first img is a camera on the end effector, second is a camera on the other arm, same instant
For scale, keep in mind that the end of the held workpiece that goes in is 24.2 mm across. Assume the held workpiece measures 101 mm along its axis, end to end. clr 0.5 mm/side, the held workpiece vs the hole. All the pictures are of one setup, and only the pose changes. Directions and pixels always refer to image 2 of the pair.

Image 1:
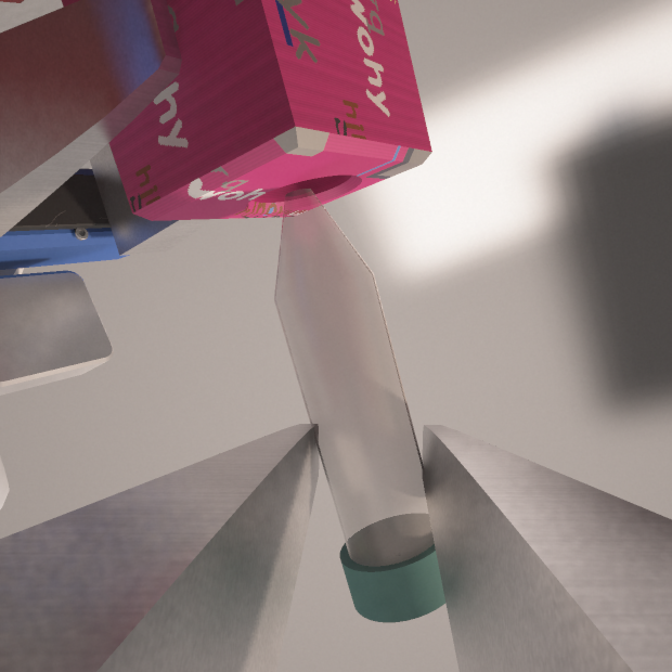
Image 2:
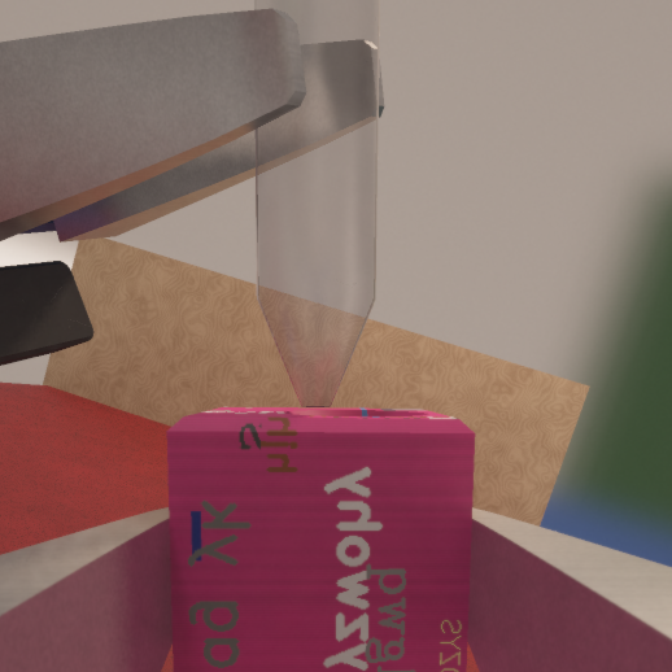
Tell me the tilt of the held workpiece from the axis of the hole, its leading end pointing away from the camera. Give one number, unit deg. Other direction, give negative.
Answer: 0.0
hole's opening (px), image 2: [356, 412]
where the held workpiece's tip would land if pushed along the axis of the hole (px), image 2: [315, 411]

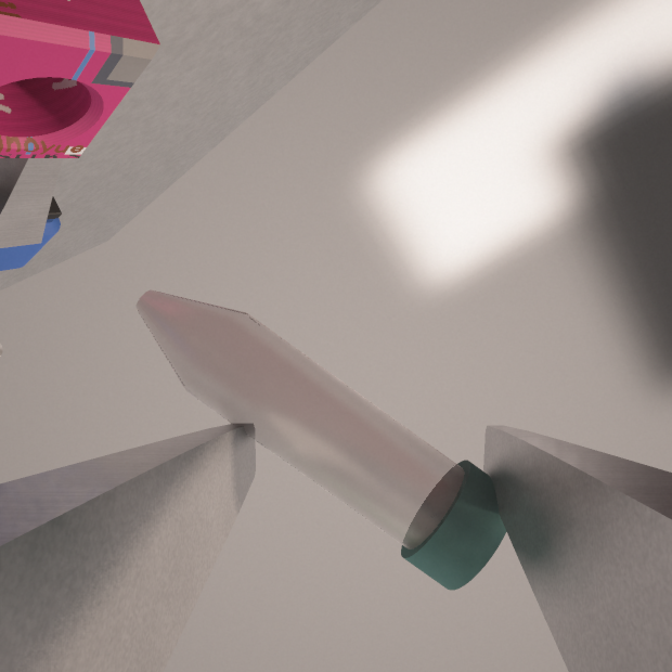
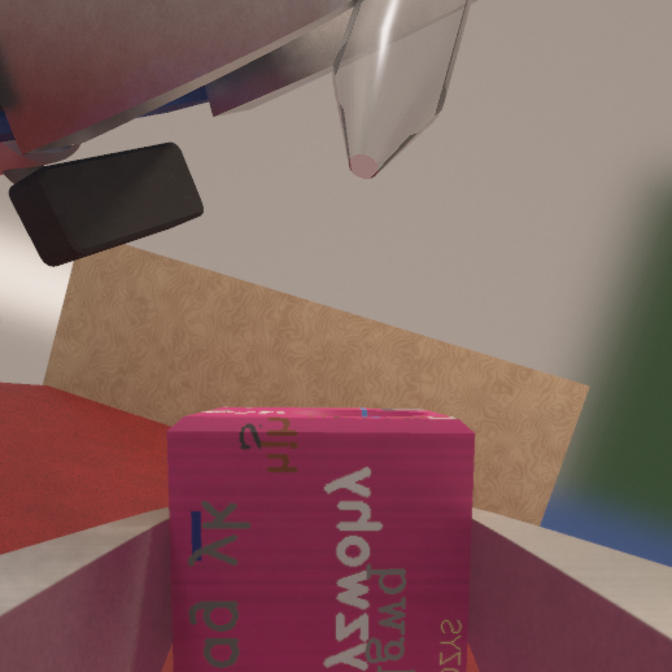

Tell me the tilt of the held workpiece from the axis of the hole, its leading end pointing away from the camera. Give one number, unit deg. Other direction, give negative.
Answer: -27.3
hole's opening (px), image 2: [356, 412]
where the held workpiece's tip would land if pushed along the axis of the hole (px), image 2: [360, 412]

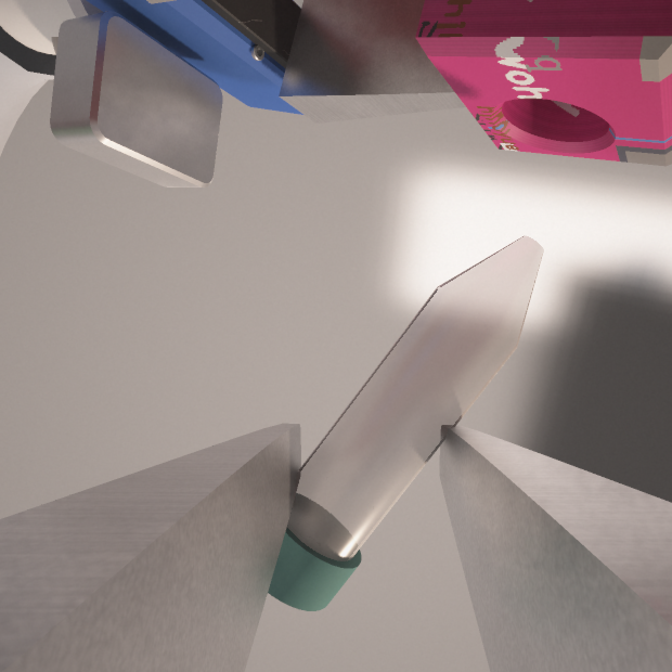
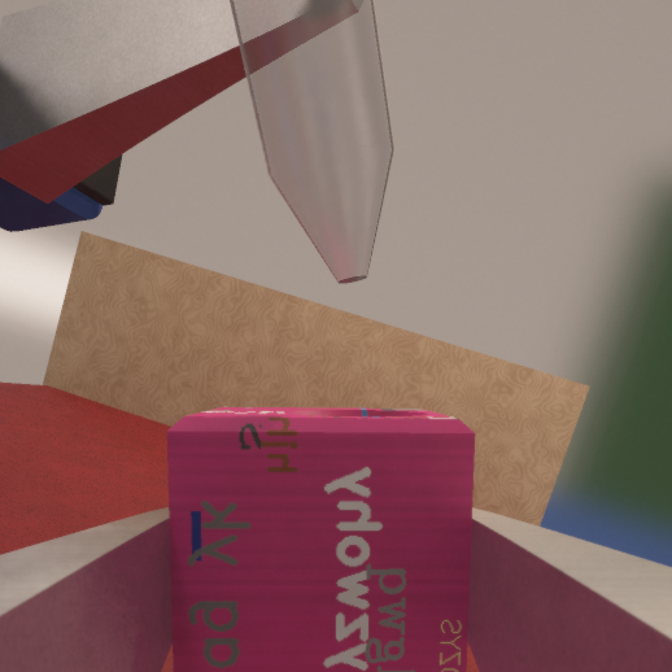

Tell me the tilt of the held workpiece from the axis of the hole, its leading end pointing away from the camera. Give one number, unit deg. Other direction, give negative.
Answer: +18.8
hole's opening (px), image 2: [356, 412]
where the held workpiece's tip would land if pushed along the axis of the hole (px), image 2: [351, 411]

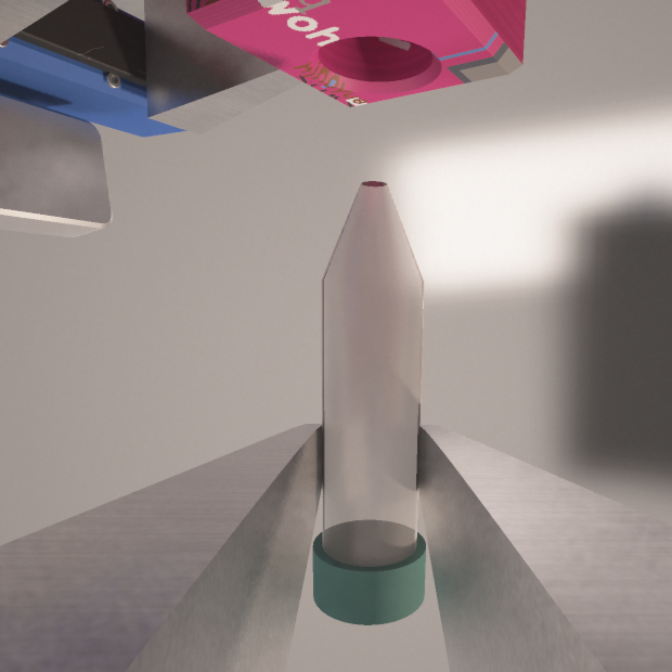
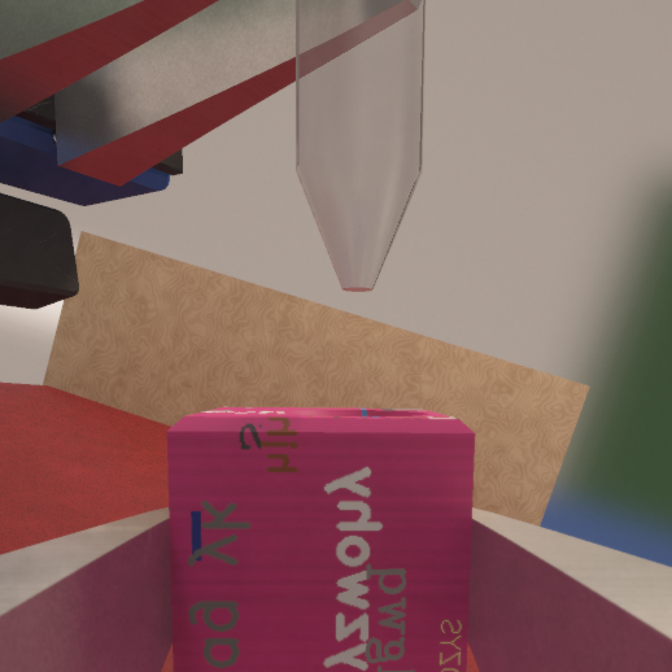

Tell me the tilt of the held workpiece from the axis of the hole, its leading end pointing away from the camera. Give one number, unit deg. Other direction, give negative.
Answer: 0.0
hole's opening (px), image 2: [356, 412]
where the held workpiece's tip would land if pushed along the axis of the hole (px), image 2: [356, 412]

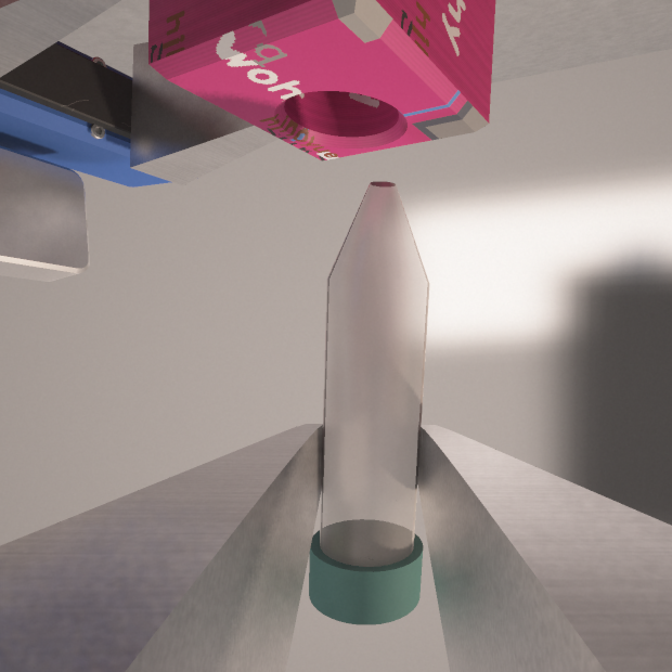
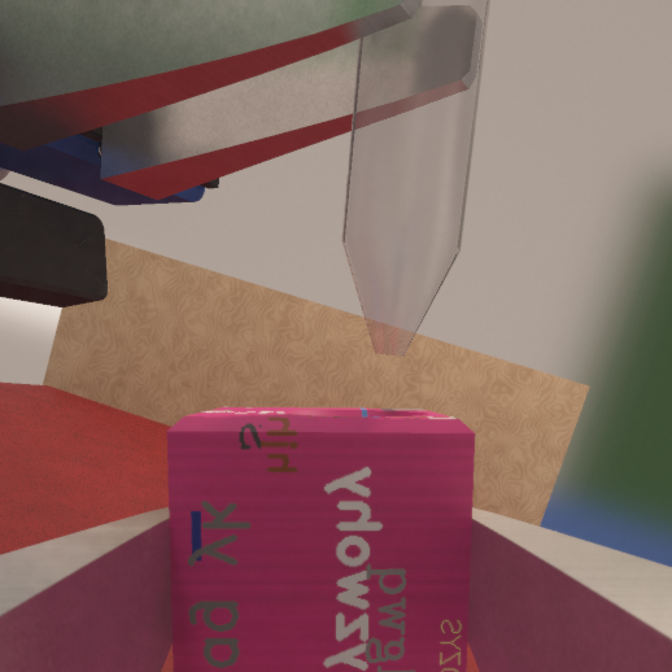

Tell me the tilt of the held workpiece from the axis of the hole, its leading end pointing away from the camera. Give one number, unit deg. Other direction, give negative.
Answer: +3.0
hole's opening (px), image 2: [356, 412]
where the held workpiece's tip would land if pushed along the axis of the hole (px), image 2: [388, 411]
